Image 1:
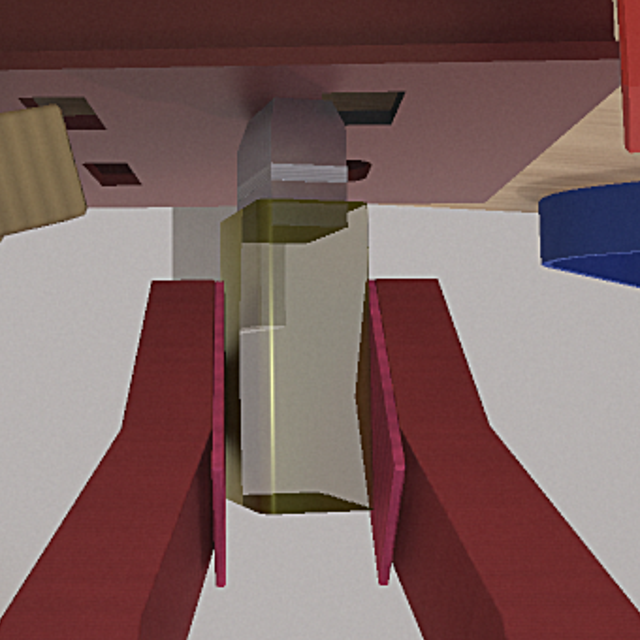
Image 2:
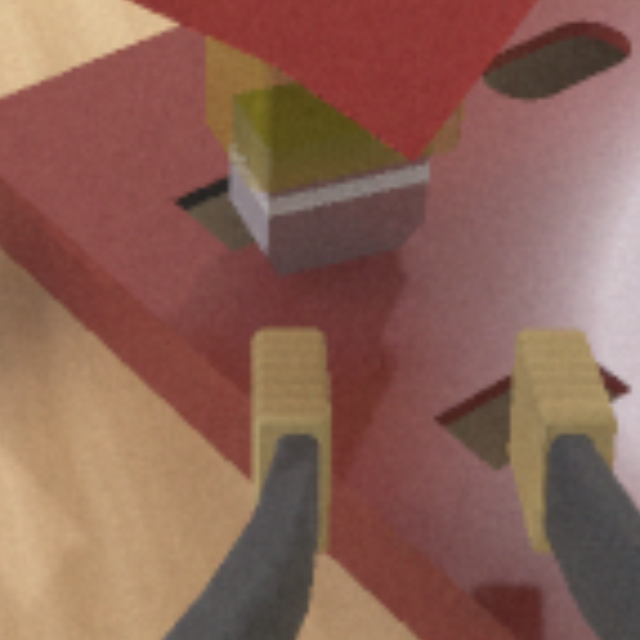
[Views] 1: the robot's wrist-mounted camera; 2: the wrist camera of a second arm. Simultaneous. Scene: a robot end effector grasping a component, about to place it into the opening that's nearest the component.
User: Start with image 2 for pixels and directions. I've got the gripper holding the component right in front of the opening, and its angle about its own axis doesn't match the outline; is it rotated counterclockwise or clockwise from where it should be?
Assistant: It's rotated 17° clockwise from where it should be.
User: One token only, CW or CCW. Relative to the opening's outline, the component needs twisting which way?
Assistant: CCW
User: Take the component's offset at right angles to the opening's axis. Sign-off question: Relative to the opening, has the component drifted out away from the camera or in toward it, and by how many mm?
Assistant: In toward the camera, 7.6 mm
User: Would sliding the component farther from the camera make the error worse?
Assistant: No
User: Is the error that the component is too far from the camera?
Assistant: No
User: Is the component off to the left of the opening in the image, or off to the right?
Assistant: It's off to the right.
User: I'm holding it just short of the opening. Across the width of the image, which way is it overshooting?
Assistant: To the right.
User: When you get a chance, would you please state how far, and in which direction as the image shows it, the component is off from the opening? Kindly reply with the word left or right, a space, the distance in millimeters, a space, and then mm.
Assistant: right 6.3 mm
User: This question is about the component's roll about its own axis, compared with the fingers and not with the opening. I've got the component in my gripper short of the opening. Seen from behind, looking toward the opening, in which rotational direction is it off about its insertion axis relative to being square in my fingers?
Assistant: Clockwise
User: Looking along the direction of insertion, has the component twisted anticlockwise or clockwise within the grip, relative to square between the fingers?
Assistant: clockwise
